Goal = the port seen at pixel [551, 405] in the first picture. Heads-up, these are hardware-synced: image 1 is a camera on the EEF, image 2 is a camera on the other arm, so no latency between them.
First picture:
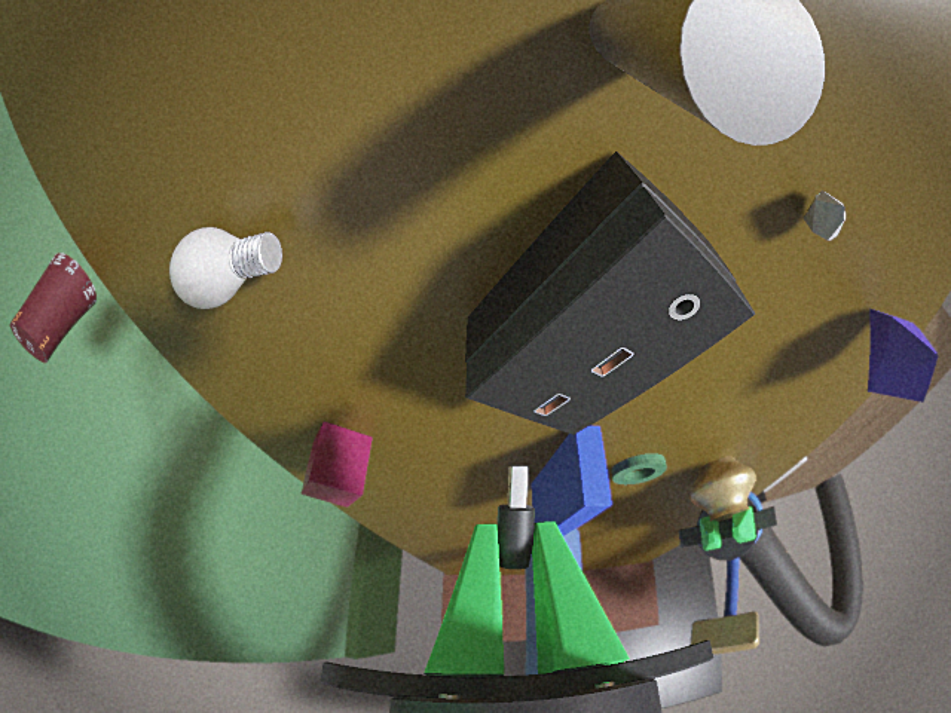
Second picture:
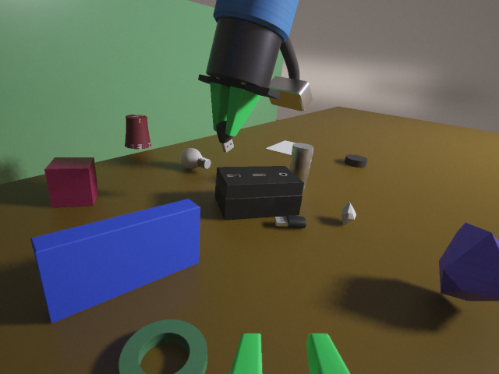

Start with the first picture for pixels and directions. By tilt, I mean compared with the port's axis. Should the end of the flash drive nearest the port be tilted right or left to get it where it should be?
left

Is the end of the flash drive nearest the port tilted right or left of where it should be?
right

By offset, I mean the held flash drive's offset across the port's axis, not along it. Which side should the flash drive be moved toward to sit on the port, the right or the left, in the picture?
right

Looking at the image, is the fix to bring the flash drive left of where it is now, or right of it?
The fix is to bring it right.

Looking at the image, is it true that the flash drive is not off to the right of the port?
Yes

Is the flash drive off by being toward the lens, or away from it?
Toward the lens, 5.8 mm.

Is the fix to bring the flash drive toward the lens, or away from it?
Away from the lens, 5.8 mm.

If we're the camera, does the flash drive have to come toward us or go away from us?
away from us

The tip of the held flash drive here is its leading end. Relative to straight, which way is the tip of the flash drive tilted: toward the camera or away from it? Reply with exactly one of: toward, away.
toward

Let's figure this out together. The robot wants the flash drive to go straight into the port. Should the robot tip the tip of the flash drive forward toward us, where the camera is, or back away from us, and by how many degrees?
Back away from us, 21.0 degrees.

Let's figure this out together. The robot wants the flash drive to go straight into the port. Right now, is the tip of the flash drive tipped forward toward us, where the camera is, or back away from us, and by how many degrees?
Forward toward us, 21.0 degrees.
